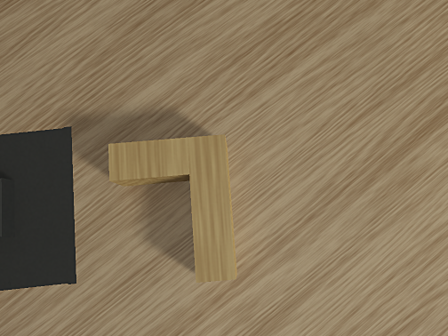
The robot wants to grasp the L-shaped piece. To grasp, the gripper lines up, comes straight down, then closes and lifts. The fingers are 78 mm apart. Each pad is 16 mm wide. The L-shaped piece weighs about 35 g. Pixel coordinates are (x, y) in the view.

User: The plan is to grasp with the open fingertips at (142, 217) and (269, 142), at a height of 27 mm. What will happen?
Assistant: The fingers miss it, and close on air.
